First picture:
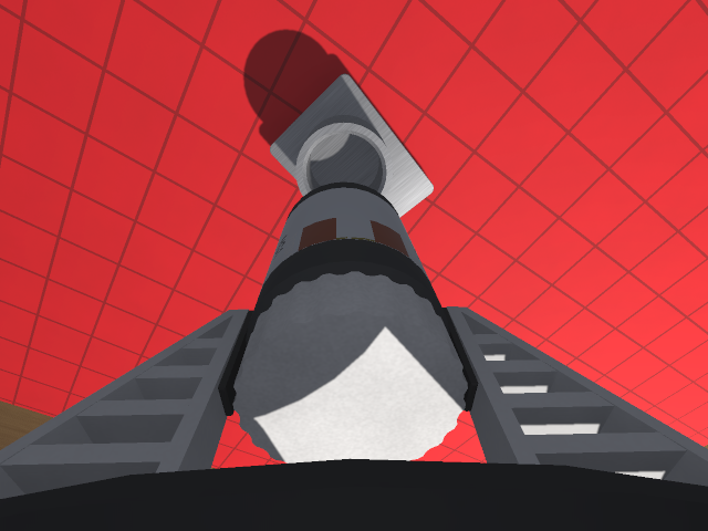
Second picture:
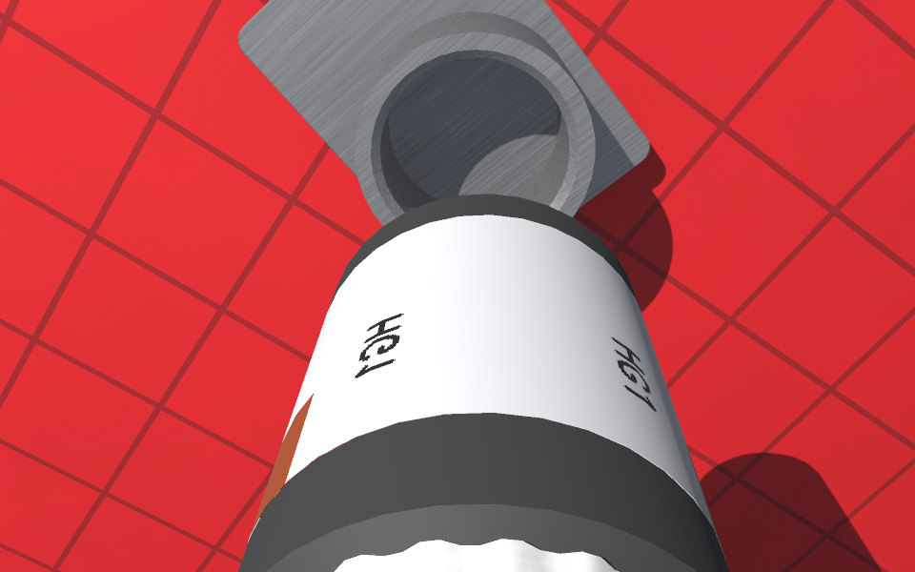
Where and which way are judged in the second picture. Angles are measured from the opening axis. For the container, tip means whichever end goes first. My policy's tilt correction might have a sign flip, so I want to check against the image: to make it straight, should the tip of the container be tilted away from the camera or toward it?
The tip should be tilted away from the camera.
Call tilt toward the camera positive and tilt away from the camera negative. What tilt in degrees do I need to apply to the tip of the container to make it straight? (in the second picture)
-2°
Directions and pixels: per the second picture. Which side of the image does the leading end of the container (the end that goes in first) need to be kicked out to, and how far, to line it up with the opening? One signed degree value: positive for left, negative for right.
2°
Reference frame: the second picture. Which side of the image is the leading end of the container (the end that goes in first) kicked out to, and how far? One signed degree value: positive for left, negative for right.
-2°
